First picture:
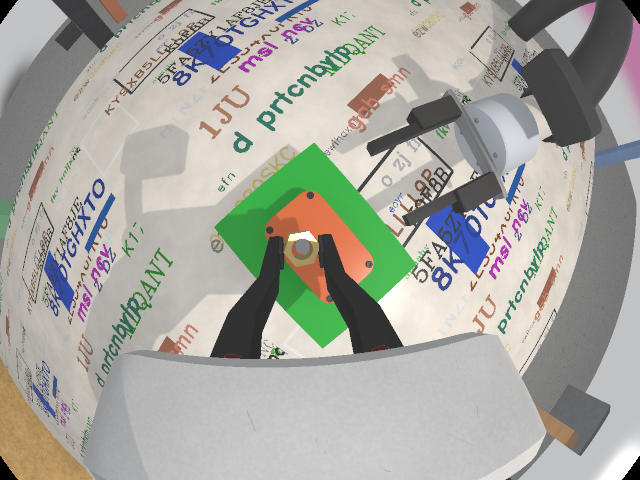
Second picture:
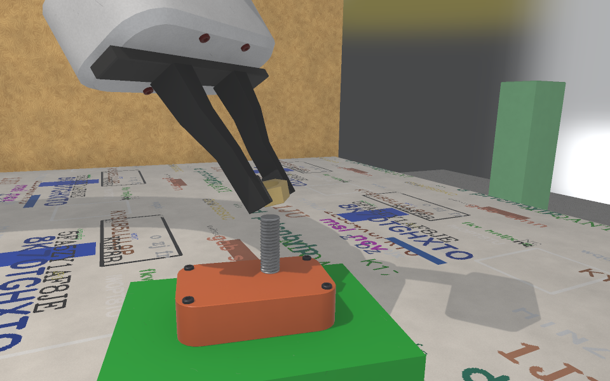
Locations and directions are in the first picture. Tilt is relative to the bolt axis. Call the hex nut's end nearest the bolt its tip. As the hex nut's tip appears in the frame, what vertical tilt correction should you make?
Tip tilted down

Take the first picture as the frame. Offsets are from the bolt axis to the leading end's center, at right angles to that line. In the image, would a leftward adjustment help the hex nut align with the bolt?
No

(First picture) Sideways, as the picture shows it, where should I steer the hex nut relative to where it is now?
Further right

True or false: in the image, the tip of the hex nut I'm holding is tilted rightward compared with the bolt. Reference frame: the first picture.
False

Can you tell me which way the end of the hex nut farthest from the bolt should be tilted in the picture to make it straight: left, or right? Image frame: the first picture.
Left

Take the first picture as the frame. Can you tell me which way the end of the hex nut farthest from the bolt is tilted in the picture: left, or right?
Right
